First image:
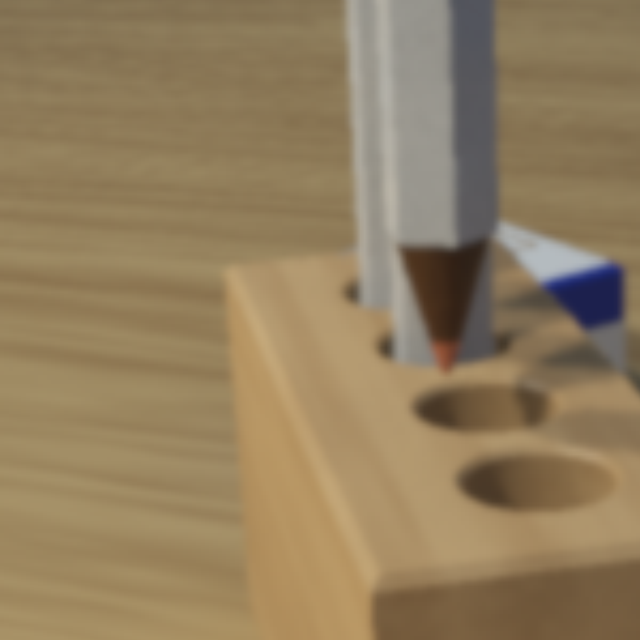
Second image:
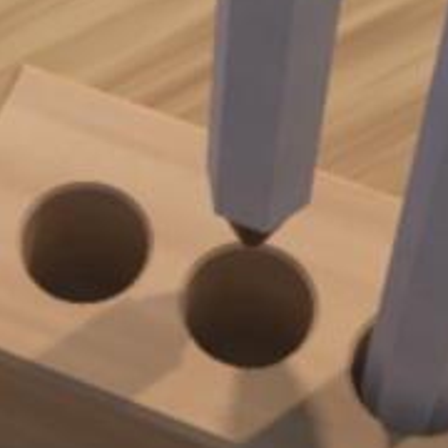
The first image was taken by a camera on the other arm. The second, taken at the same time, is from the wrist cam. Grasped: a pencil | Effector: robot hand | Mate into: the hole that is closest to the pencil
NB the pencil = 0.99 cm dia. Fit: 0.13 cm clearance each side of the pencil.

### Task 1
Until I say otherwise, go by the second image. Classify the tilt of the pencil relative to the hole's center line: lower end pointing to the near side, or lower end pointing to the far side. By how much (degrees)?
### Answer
0 degrees
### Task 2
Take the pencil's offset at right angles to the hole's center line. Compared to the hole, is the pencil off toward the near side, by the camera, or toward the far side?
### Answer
Toward the far side, 4 mm.
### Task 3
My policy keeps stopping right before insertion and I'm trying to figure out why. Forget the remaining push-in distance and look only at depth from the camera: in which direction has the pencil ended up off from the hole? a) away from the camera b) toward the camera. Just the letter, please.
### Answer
a
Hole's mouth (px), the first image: (487, 404)
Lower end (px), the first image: (446, 372)
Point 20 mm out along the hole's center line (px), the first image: (482, 182)
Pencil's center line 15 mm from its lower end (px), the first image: (441, 203)
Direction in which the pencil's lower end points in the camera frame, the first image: [0.06, 0.90, 0.42]
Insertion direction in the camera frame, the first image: [0.06, 0.90, 0.43]
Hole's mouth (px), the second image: (248, 305)
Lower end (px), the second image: (250, 247)
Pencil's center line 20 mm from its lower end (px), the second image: (261, 144)
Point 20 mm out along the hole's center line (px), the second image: (258, 208)
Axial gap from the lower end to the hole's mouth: 4 mm
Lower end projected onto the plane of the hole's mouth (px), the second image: (249, 265)
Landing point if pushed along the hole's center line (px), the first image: (447, 414)
